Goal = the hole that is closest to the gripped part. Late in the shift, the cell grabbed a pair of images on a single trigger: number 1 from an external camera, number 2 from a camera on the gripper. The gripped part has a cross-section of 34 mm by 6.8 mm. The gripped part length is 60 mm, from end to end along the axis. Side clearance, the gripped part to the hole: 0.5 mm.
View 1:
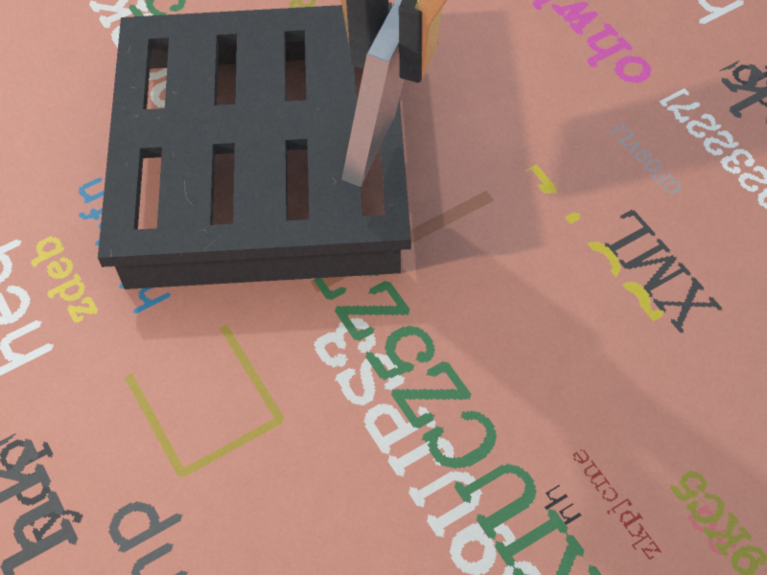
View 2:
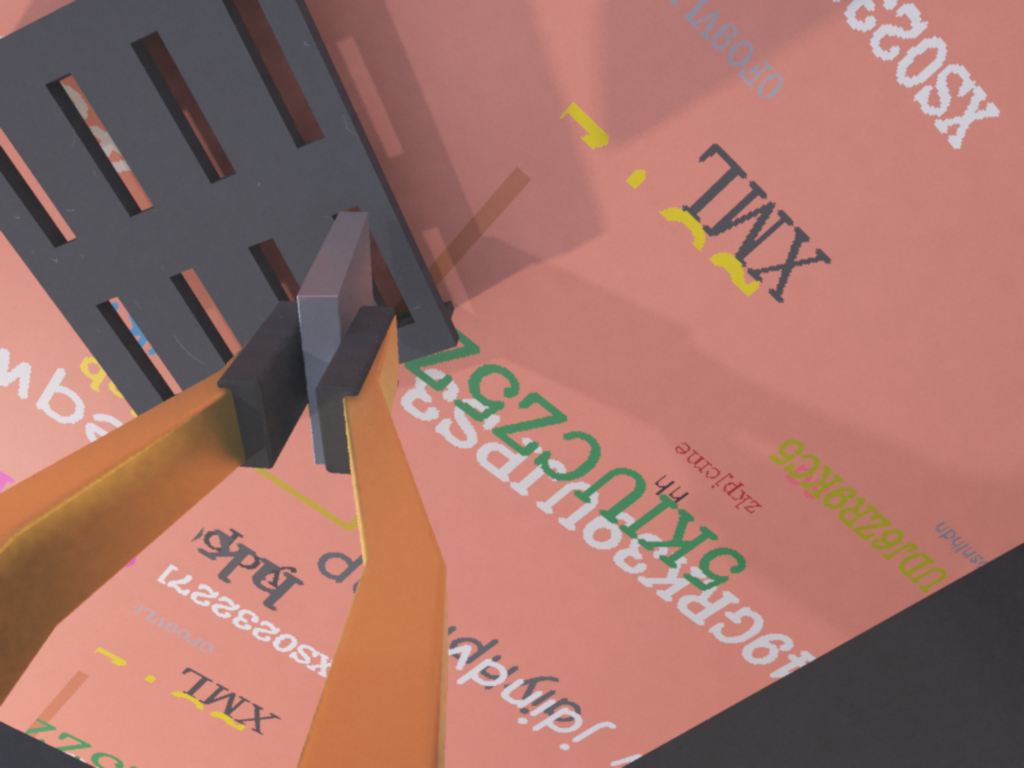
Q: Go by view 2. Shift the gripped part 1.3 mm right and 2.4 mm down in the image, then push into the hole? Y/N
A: No. Swing the gripped part's back end 9° left and 4° down in the image, pivoting on its tip. Turn it 23° counterclockwise, as seen from its back end. Then make that move, and slide it straight in.
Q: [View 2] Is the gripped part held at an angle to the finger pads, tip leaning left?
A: yes
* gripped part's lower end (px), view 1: (368, 147)
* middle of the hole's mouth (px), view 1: (371, 174)
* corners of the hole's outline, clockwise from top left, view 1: (357, 135), (379, 134), (385, 215), (362, 216)
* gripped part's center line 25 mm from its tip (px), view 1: (380, 98)
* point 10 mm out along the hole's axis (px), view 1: (370, 156)
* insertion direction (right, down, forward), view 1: [0.02, 0.52, 0.85]
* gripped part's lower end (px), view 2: (358, 278)
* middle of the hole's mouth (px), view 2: (374, 271)
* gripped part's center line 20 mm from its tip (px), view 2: (349, 307)
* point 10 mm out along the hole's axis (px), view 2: (365, 285)
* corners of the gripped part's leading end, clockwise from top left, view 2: (339, 211), (368, 211), (375, 340), (348, 340)
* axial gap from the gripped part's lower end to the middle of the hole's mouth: 11.4 mm
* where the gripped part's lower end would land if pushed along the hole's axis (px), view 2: (369, 262)
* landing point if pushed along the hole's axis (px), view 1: (369, 168)
